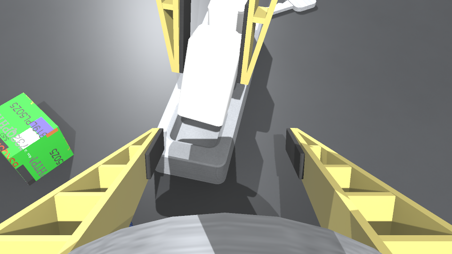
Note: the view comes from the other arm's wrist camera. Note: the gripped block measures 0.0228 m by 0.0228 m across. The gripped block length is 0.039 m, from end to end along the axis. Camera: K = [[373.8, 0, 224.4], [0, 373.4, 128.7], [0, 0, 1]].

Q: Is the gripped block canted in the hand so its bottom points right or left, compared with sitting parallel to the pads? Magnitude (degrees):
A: left, 7°
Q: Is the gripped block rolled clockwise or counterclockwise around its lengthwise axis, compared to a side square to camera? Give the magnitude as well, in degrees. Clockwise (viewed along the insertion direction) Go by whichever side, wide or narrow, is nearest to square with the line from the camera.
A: clockwise, 7°
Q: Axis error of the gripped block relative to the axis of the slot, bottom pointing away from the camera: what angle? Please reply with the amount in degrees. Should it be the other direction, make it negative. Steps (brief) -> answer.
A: Bottom at [203, 110]
30 mm back along its center line: [215, 56]
If it were straight, that would be at [201, 65]
The difference has a component of 11.8 px farther from the camera
At about 1.53 px/mm, that's 11.8 / 1.53 = 7.7 mm
Its back end leans asin(7.7 / 30) = 15° that way, so its bottom points closer to the camera
Answer: -15
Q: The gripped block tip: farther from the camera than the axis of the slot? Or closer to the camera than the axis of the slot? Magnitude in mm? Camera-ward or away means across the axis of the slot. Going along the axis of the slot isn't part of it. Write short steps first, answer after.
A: Bottom at [203, 110], slot at [197, 122]
Gap along the axis ≈ 12.0 mm
Pushed straight in, it lands at [204, 125]
Its miss has a component of 2.6 px closer to the camera
Scale that way ≈ 1.49 px/mm
Offset = 2.6 / 1.49 = 1.7 mm
Answer: closer, 1.7 mm
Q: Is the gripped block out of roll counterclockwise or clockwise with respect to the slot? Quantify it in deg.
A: 0°
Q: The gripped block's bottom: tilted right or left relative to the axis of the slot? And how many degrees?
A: left, 12°
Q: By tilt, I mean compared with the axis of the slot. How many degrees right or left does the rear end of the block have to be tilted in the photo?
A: 12° left.
